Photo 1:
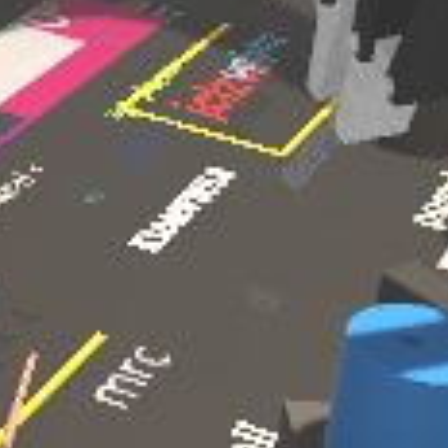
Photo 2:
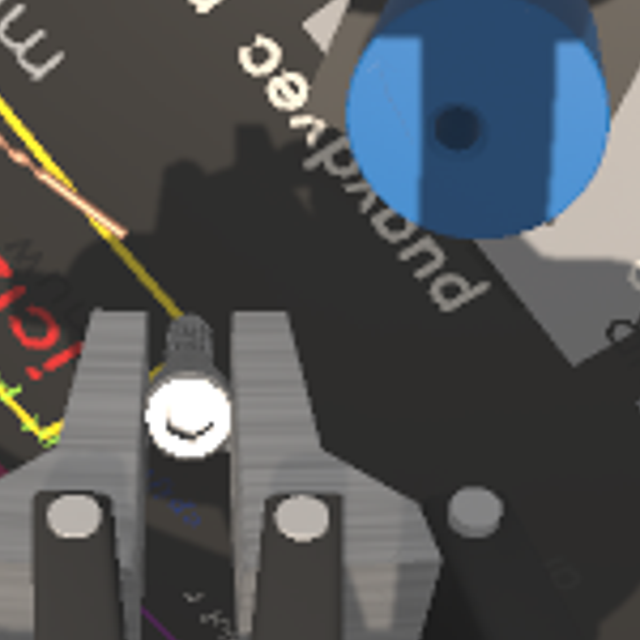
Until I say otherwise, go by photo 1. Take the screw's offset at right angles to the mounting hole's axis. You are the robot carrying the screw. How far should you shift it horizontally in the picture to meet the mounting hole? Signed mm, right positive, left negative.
+35.7 mm
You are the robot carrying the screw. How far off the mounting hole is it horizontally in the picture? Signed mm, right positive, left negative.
-35.7 mm
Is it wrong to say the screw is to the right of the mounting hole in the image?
Yes
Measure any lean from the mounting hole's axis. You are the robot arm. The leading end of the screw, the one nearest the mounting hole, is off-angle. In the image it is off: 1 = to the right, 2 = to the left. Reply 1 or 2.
2
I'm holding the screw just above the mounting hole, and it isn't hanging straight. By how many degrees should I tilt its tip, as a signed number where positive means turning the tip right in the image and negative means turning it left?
28.0°
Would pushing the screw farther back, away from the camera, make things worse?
Yes
